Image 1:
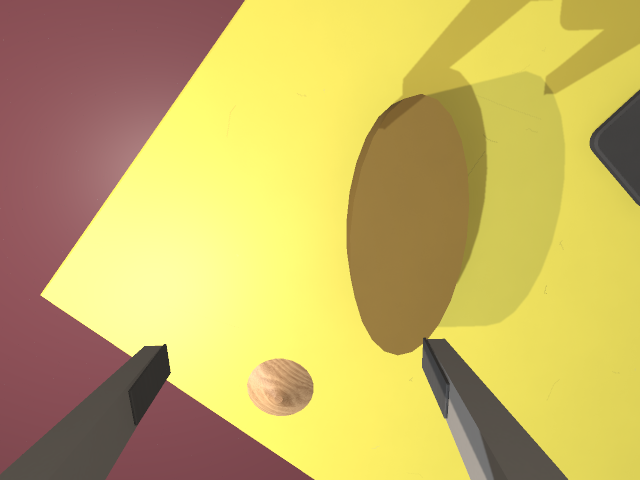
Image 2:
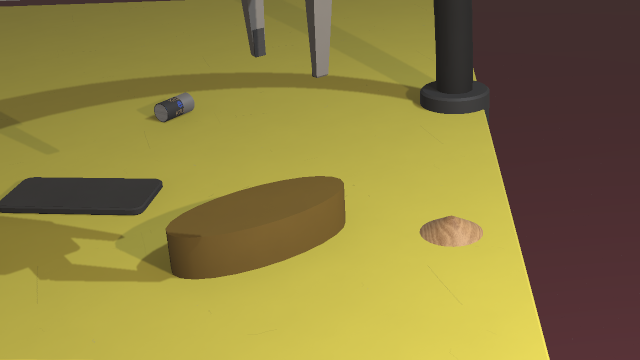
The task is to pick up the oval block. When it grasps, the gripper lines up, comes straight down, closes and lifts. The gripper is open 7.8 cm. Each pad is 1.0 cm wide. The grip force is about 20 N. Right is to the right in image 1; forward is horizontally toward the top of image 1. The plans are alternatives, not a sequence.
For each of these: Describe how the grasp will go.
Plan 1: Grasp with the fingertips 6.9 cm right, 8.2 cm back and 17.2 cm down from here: It slips out of the fingers as they lift.
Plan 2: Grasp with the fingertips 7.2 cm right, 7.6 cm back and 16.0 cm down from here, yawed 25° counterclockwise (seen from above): It slips out as the fingers close.
